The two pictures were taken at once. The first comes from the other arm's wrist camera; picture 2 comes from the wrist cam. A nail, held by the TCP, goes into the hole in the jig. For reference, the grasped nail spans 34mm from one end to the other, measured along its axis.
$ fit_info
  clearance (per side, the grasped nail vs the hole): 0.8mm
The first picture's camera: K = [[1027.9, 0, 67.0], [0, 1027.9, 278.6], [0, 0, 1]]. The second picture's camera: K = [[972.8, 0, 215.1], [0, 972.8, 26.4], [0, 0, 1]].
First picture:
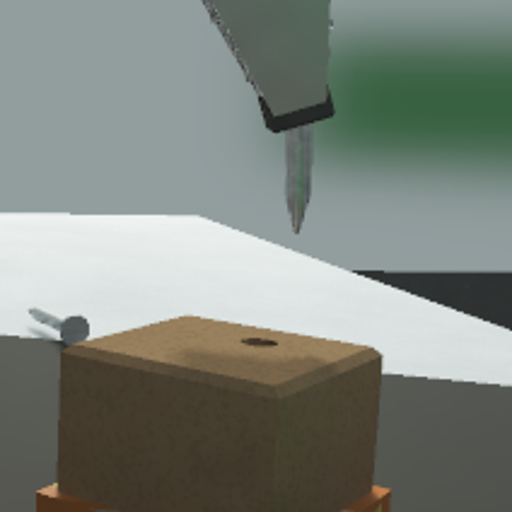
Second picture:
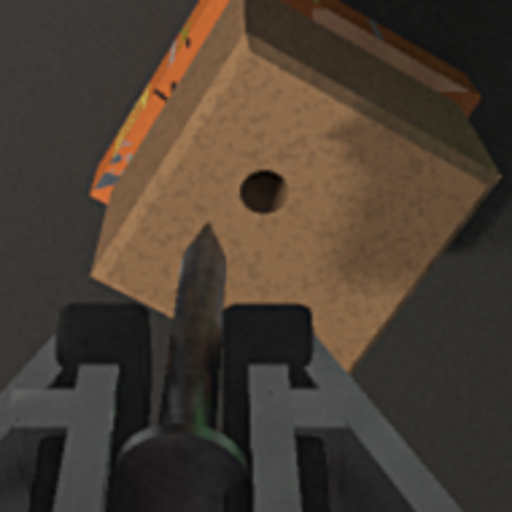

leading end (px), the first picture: (296, 233)
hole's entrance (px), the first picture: (259, 342)
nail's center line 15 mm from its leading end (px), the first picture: (298, 141)
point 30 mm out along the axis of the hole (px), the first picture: (270, 155)
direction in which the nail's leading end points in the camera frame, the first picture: [0.00, 0.99, 0.12]
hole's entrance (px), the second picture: (264, 192)
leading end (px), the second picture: (207, 224)
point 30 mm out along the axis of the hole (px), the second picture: (275, 347)
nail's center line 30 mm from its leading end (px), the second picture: (185, 445)
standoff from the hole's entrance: 17.1 mm
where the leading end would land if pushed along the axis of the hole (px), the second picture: (210, 152)
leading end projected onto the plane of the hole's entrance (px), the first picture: (289, 336)
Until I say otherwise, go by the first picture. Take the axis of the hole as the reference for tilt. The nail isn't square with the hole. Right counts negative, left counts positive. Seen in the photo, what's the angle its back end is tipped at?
2°
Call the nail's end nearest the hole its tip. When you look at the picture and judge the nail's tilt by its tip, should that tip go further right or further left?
The tip should go further left.
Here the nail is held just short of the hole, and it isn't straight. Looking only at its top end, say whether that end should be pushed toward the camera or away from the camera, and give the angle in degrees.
Toward the camera, 2°
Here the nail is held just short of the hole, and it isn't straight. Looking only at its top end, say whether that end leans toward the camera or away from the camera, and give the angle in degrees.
Away from the camera, 2°
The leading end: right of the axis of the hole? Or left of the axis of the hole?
right
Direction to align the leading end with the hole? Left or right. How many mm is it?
left, 4.8 mm
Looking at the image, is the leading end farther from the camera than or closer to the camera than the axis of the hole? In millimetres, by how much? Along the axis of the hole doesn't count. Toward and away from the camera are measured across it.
farther, 6.7 mm
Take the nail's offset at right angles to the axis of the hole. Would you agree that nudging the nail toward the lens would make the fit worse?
No
